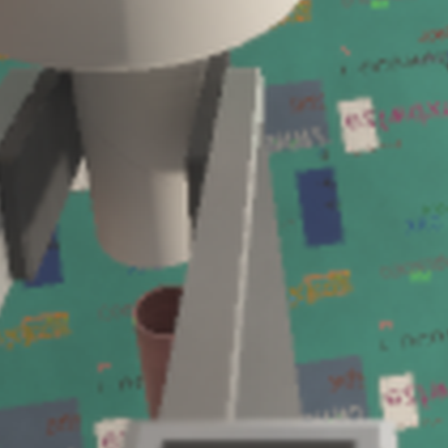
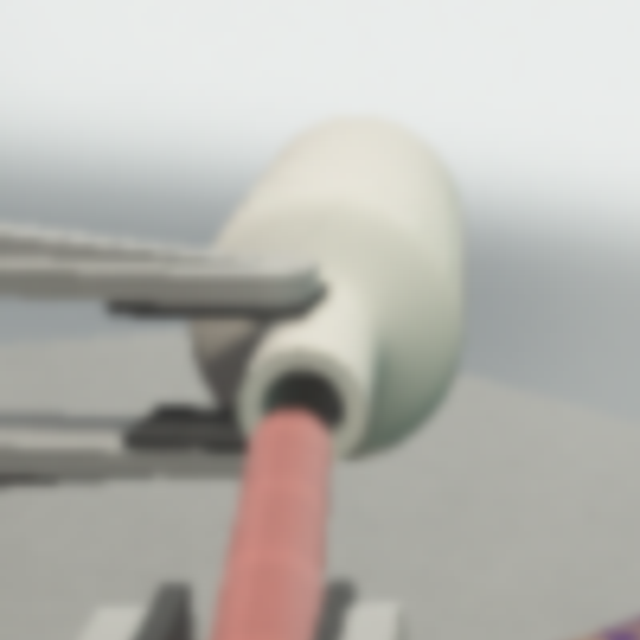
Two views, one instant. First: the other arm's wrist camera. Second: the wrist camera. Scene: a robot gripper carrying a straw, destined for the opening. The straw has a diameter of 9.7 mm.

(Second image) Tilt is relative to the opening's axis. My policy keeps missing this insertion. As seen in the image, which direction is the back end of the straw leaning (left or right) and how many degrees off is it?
Right, 3 degrees

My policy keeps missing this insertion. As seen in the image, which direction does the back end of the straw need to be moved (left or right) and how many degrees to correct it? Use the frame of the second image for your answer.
Left, 3 degrees

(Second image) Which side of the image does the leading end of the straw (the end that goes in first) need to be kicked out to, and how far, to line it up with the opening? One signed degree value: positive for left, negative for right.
-3°
